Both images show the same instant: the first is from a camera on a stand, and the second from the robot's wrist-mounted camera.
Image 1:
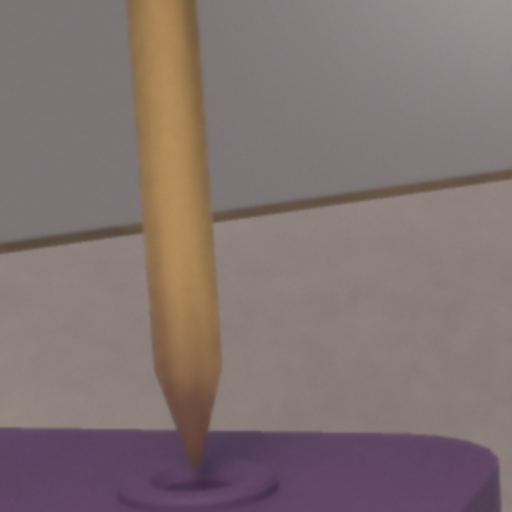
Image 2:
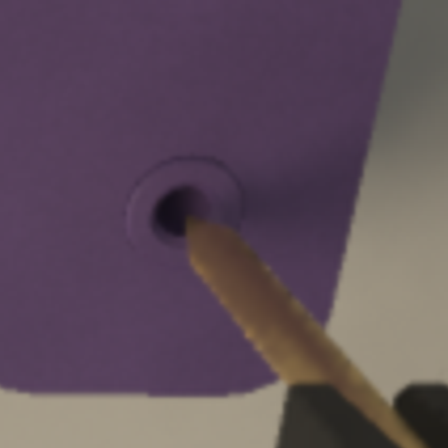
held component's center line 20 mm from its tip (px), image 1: (177, 219)
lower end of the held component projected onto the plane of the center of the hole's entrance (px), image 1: (196, 478)
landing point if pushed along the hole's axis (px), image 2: (185, 214)
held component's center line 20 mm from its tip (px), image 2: (260, 303)
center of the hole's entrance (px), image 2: (186, 215)
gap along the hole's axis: 0.0011 m
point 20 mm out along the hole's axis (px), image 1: (179, 232)
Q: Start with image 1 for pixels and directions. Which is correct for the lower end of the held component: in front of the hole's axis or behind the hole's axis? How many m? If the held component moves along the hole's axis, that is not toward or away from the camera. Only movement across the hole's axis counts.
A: 0.0001 m in front
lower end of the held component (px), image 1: (195, 465)
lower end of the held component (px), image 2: (189, 219)
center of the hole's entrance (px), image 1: (197, 478)
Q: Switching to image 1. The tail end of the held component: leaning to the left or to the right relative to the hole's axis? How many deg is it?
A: 0°
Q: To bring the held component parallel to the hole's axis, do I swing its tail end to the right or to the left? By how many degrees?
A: 0°
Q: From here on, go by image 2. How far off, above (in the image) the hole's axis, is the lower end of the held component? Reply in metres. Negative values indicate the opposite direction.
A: 0.0001
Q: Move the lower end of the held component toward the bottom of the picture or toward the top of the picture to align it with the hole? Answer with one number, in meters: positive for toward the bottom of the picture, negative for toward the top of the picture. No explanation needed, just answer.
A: 0.0001
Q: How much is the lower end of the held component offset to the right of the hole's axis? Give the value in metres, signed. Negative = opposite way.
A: -0.0001
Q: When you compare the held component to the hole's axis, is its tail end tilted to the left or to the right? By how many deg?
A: 0°
